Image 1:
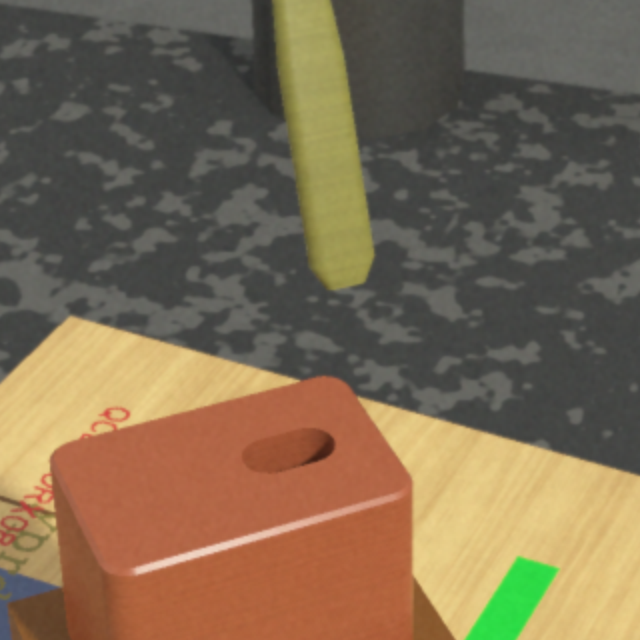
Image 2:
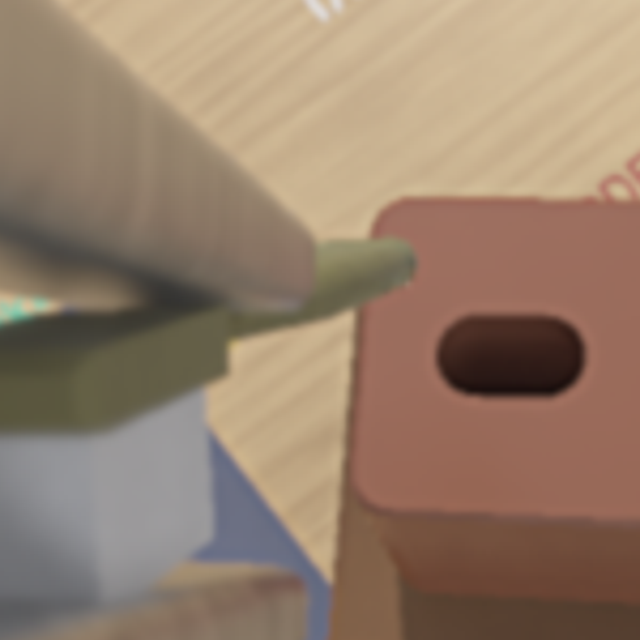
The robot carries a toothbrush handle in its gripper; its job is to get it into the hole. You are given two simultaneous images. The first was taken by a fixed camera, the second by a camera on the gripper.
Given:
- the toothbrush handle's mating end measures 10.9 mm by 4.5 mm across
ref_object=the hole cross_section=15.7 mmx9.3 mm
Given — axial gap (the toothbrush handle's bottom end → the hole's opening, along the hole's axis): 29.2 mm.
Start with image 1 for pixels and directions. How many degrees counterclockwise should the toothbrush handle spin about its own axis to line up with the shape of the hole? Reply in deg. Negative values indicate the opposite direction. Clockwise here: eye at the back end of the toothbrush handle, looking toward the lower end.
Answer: -3

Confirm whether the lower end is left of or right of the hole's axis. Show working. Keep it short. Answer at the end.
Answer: Lower end at [345, 285], hole at [288, 450]
Gap along the axis ≈ 29.2 mm
Pushed straight in, it lands at [348, 429]
Its miss has a component of 60.1 px right
Scale that way ≈ 6.11 px/mm
Offset = 60.1 / 6.11 = 9.8 mm
Answer: Right

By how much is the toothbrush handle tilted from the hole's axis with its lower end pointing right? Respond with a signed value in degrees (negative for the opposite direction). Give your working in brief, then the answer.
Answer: Lower end at [345, 285]
30 mm back along its center line: [316, 100]
If it were straight, that would be at [343, 123]
The difference has a component of 25.1 px left
At about 6.52 px/mm, that's 25.1 / 6.52 = 3.8 mm
Its back end leans asin(3.8 / 30) = 7° that way, so its lower end points right
Answer: 7

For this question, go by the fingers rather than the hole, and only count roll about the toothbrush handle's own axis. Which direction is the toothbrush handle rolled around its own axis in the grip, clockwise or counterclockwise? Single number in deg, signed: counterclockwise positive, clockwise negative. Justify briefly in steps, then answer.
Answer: Across its lower end, its midline runs from [327, 289] to [364, 281]
Square in the fingers, that would run from [326, 289] to [364, 281]
So it's rolled about 2° counterclockwise
Answer: 2

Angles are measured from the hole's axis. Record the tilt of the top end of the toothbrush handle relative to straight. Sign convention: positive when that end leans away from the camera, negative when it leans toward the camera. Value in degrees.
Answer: 24°

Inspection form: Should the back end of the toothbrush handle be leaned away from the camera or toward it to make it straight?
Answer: The back end should be leaned 24° toward the camera.

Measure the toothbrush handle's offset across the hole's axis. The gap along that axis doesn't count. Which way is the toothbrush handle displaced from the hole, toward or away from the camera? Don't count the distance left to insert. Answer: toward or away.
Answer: away
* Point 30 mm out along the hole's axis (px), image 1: [283, 300]
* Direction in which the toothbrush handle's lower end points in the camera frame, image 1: [0.13, 0.97, 0.19]
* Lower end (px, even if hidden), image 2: [365, 261]
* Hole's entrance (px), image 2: [510, 355]
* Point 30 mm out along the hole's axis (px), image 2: [485, 250]
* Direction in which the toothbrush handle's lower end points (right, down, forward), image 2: [0.19, -0.16, 0.97]
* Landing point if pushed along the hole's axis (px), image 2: [404, 362]
